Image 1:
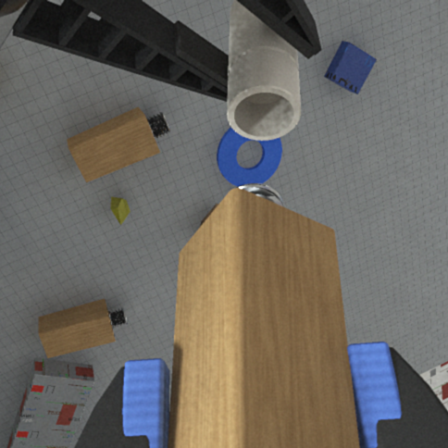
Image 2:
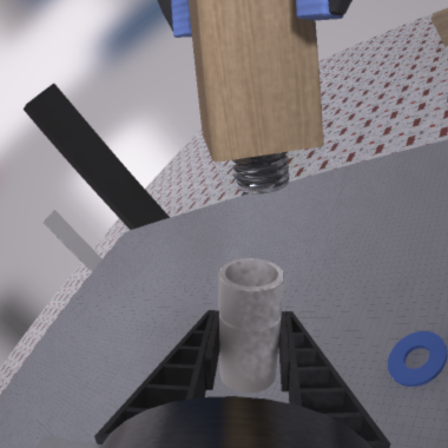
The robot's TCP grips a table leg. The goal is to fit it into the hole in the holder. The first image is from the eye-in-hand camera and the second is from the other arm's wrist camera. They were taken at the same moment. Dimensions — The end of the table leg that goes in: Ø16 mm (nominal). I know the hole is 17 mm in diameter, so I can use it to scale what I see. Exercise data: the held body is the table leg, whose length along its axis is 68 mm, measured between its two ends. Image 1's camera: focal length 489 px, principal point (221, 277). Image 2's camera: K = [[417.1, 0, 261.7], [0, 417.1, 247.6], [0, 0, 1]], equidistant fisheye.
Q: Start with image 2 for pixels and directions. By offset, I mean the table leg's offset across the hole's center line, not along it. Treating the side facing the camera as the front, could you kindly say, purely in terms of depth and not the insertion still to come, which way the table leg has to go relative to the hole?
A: Toward the back

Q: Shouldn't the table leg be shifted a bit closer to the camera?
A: No

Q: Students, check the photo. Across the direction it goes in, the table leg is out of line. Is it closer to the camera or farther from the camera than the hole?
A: Closer

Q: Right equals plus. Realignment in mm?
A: -2 mm

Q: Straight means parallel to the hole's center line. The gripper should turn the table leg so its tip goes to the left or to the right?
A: So the tip goes to the left.

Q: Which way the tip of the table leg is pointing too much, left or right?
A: It points too much to the right.

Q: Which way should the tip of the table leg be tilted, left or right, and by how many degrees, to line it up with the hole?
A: Left, 7 degrees

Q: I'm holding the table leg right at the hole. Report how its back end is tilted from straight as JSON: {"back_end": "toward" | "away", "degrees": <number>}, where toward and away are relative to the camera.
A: {"back_end": "toward", "degrees": 6}
